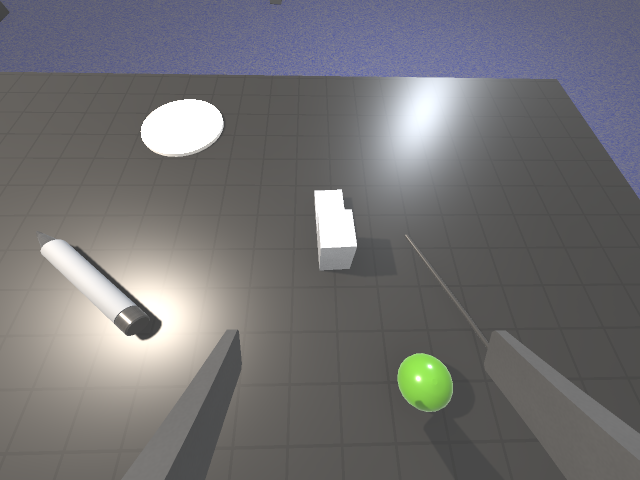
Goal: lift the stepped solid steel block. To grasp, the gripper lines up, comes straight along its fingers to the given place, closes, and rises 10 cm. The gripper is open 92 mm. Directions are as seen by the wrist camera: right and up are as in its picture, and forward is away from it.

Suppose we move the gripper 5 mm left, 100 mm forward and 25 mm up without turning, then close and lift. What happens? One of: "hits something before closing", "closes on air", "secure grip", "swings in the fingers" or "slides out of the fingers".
closes on air

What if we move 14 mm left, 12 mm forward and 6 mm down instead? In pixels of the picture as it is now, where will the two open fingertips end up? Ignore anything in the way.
[215, 350] and [436, 351]

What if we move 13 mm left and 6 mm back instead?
[197, 355] and [462, 355]

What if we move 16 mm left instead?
[196, 347] and [444, 348]

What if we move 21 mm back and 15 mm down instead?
[219, 426] and [531, 425]

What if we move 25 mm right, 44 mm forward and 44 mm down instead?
[312, 396] and [482, 396]

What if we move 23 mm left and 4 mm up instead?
[176, 337] and [425, 338]

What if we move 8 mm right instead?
[260, 347] and [507, 348]

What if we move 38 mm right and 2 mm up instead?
[343, 343] and [588, 344]
